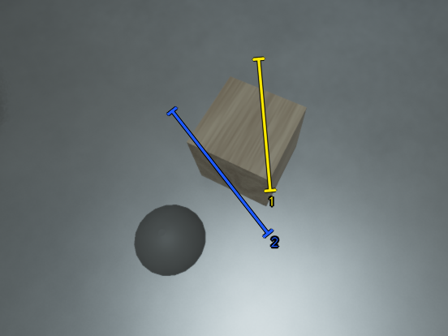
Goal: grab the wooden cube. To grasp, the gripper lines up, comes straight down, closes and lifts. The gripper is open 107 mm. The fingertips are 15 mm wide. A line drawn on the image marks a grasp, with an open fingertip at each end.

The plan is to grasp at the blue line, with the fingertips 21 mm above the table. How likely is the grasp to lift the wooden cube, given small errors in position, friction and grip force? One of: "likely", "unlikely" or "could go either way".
likely
